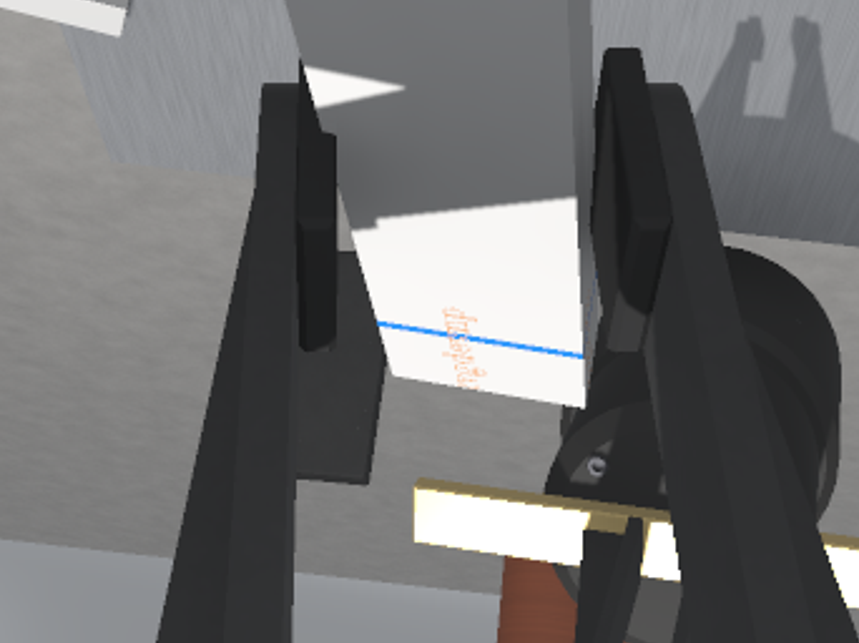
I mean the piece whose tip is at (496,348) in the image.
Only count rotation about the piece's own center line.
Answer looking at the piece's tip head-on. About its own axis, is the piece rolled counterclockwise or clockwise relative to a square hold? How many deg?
Counterclockwise, 13.3°
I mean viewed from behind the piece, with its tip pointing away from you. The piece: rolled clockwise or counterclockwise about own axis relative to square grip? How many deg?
Clockwise, 13.3°
